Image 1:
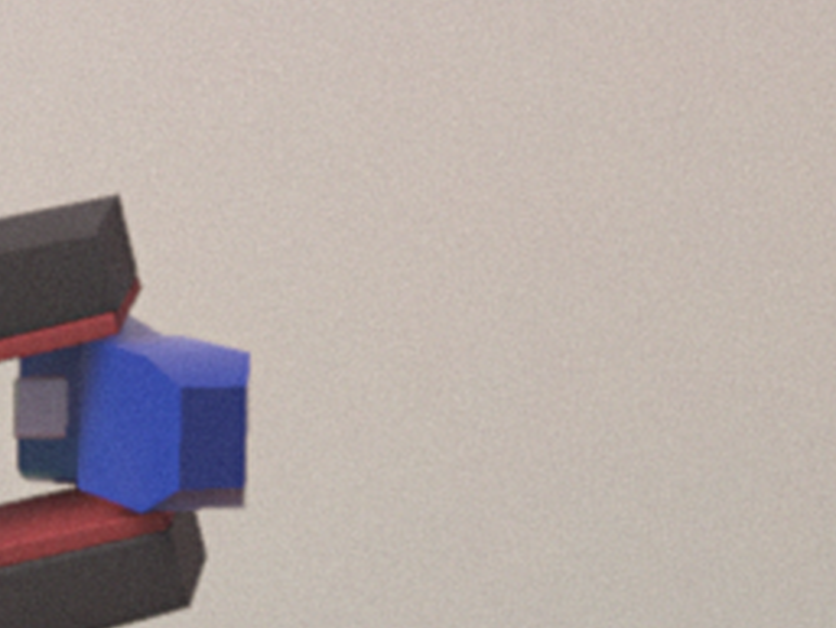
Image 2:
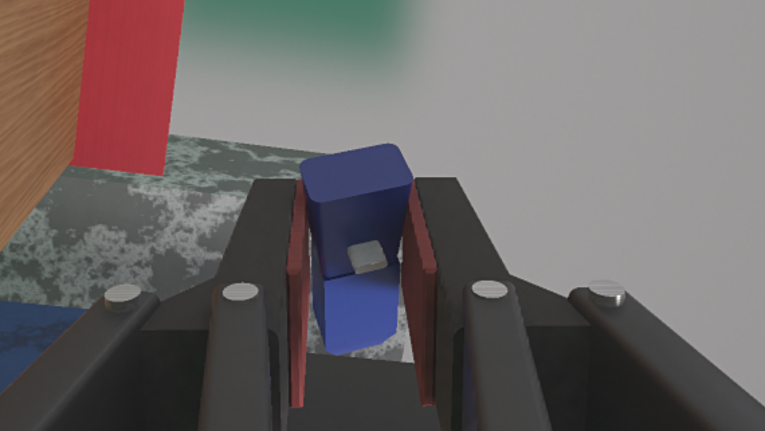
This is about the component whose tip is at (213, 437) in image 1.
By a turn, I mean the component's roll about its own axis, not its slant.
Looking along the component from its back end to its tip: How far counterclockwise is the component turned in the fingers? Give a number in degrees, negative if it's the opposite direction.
15
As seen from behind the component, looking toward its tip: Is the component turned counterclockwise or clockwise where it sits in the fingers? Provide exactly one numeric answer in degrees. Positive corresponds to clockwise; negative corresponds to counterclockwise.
-15
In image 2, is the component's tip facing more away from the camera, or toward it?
Away
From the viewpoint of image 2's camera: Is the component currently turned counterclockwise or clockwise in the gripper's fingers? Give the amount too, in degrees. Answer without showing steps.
Counterclockwise, 15 degrees
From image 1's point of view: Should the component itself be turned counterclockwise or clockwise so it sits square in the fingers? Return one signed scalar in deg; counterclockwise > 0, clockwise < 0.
15
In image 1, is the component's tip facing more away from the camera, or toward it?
Toward
